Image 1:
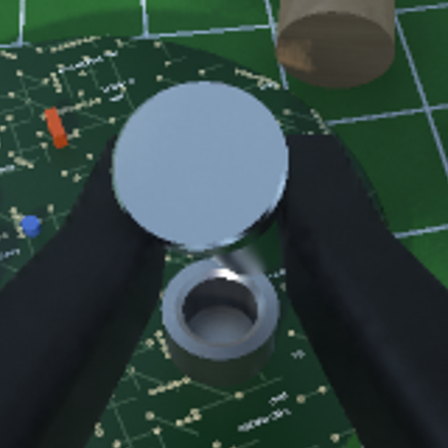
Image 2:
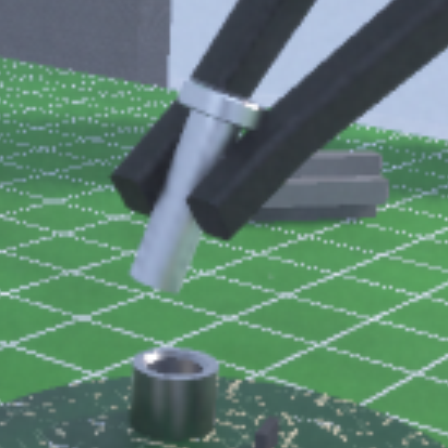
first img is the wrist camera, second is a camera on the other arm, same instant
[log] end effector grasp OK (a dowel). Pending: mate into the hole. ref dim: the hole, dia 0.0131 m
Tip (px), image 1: (248, 238)
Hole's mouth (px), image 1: (220, 307)
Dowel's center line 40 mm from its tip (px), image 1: (207, 176)
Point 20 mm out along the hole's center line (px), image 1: (219, 258)
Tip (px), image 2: (154, 282)
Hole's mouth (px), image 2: (175, 363)
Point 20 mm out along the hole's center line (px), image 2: (180, 282)
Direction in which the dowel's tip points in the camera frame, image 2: [-0.35, 0.92, 0.19]
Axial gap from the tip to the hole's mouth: 19.5 mm
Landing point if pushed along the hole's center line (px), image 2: (150, 361)
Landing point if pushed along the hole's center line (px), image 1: (246, 288)
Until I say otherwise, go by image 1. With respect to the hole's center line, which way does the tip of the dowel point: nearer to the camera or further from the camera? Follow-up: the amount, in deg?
Further, 17 degrees
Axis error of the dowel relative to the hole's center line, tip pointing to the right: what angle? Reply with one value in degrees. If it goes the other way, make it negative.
+8
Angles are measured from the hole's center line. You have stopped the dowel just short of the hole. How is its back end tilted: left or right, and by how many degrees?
Left, 8°
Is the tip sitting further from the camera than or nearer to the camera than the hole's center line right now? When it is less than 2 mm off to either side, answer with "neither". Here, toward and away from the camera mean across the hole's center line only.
Further
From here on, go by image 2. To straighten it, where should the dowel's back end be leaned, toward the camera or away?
It should be leaned toward the camera.
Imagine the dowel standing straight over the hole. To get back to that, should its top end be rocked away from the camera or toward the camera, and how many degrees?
Toward the camera, 6 degrees.
